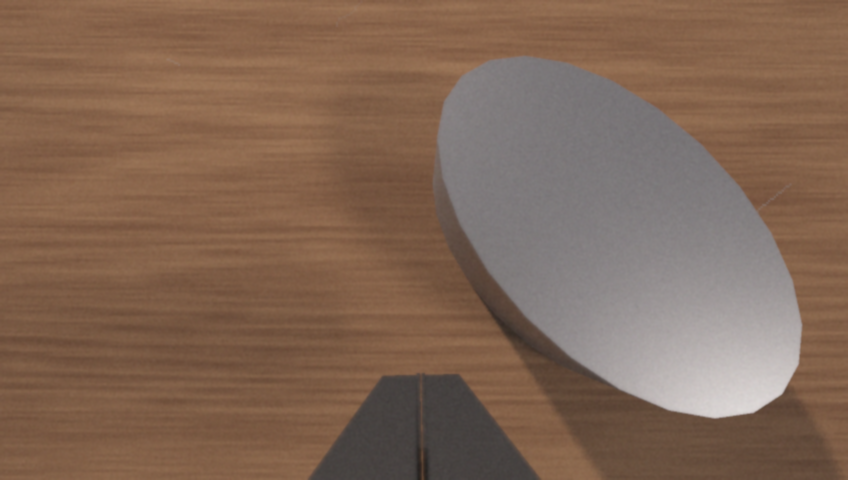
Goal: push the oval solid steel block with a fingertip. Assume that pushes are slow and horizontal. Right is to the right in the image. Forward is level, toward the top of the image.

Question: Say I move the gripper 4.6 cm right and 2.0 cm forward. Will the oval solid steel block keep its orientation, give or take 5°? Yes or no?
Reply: No

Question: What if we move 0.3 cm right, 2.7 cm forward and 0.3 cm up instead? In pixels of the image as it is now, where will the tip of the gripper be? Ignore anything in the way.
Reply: (437, 245)

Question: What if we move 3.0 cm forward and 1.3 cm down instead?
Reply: (421, 243)
